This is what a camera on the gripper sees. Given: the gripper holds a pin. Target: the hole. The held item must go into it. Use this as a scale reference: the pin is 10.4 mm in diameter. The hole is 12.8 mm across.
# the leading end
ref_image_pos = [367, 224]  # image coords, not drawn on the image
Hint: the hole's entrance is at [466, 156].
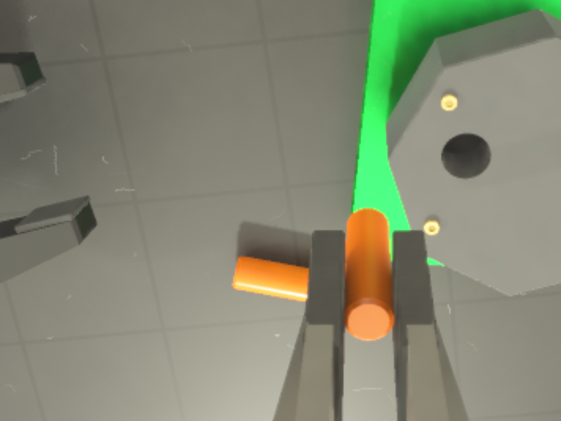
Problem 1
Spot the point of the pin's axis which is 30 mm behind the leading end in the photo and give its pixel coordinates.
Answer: [368, 294]

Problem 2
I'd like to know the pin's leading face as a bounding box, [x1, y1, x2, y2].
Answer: [350, 209, 385, 239]

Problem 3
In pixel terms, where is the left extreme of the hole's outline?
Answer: [441, 159]

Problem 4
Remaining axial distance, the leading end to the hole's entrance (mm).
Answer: 14 mm

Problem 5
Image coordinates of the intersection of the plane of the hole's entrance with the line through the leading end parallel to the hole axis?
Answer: [367, 197]

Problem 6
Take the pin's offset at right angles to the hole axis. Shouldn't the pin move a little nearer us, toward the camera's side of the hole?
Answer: Yes

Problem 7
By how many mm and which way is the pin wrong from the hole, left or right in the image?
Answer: 27 mm left

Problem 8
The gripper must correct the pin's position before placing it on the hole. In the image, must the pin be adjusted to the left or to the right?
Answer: To the right

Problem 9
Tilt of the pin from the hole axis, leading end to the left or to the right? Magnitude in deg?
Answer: 0 deg
